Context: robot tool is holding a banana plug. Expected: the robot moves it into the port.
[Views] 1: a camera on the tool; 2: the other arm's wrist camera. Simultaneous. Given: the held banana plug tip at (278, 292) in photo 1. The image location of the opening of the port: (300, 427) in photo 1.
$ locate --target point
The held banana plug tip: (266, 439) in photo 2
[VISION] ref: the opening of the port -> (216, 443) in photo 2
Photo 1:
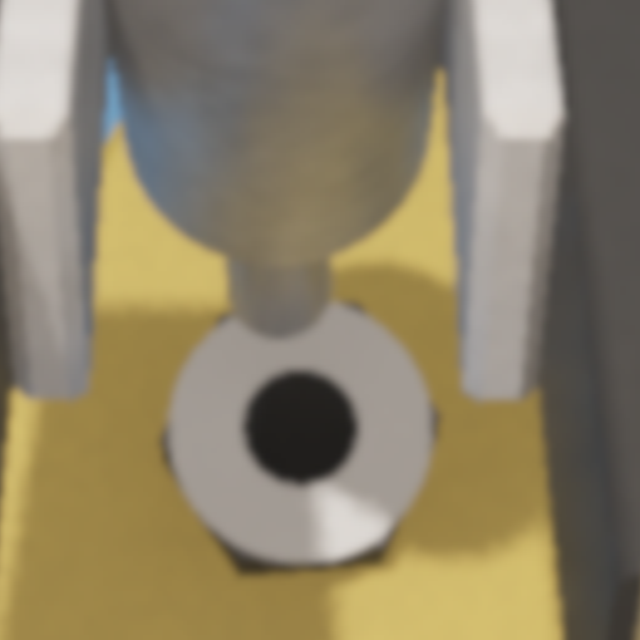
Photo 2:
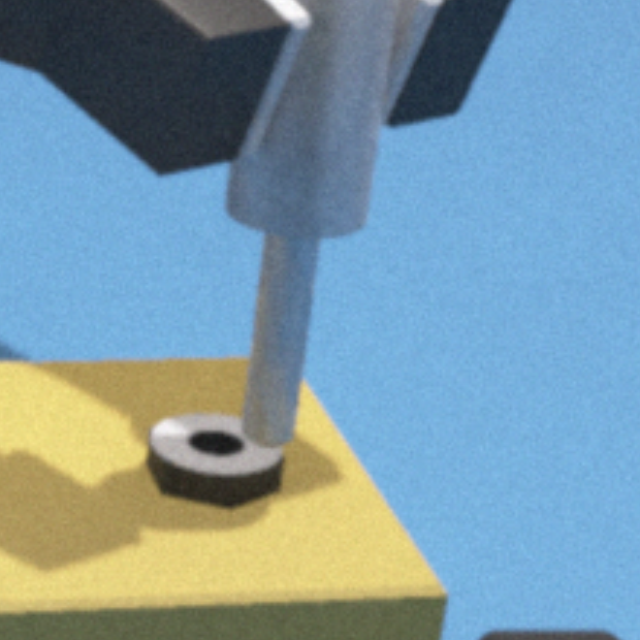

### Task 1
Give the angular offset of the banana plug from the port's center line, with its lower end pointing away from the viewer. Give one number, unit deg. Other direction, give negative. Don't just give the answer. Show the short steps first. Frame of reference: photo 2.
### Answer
If it were straight, the banana plug would be seen about 64° from end-on
It's seen about 64° from end-on
Its tail end leans 64 - 64 = 0°
=> 0
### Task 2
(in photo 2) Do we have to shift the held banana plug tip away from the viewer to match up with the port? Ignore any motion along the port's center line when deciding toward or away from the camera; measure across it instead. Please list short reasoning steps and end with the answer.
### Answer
Photo 2: lower end at (266, 439), port at (216, 443)
Photo 1: lower end at (278, 292), port at (300, 427)
Let g be the gap along the axis, d the offset away from photo 2's camera, and s the offset to the right in photo 2
s ≈ 3.7 mm
In photo 2 it looks 0.7 mm out along the axis: 0.9 g + 0.45 d - 0.01 s = 0.7
In photo 1 it looks 4.9 mm out along the axis: 0.26 g - 0.72 d + 0.64 s = 4.9
Solving: g = 2.2 mm, d = -2.7 mm
=> Yes
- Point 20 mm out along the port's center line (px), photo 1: (305, 252)
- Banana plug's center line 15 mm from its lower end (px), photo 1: (277, 149)
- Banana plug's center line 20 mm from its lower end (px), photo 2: (298, 186)
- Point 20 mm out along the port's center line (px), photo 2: (243, 196)
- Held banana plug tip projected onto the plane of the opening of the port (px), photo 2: (263, 465)
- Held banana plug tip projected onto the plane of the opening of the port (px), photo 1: (278, 310)
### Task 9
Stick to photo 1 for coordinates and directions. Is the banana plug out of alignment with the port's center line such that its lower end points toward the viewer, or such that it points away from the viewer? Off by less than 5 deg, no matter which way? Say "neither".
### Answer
neither
